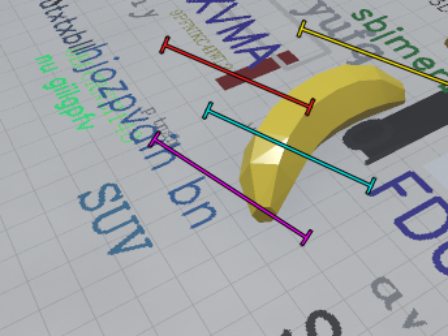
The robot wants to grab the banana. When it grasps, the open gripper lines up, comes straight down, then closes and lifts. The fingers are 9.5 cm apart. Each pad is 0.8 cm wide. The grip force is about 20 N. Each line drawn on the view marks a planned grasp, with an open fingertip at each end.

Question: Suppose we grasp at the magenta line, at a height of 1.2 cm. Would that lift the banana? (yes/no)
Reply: no
